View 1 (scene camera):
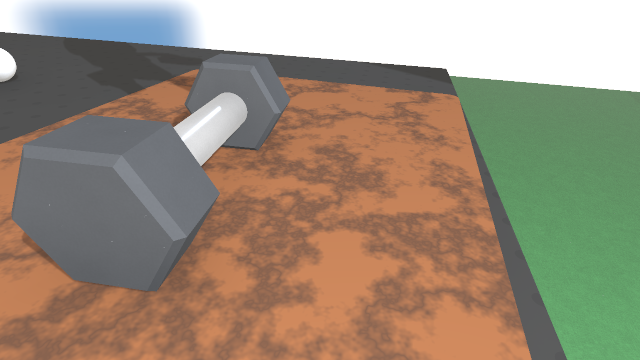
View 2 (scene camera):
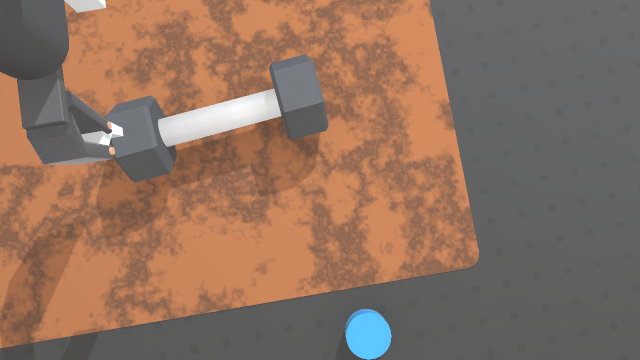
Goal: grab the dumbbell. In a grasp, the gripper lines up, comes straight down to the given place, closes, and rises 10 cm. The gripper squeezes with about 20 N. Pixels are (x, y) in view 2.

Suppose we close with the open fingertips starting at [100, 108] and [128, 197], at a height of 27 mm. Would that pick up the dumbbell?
No
